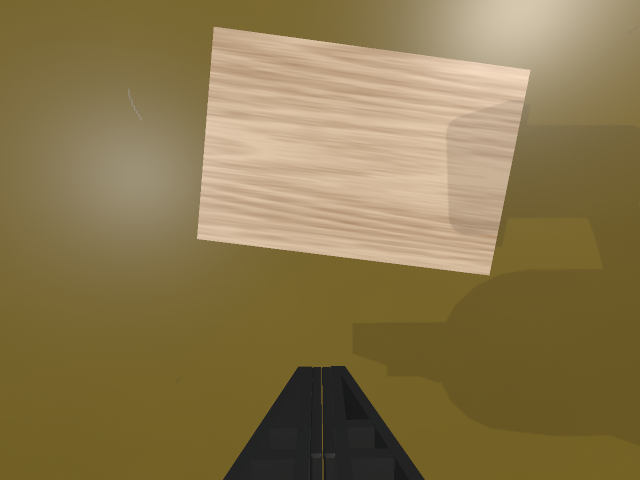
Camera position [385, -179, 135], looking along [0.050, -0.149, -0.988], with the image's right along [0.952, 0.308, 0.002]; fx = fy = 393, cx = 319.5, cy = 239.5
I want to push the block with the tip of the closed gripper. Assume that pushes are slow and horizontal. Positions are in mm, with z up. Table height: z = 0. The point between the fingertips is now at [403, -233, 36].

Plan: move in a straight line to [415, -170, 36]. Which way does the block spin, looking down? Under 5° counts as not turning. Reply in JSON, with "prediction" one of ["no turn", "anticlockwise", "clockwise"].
{"prediction": "anticlockwise"}

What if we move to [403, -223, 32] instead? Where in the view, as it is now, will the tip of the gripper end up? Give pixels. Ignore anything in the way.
[332, 350]

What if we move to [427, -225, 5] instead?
[392, 339]
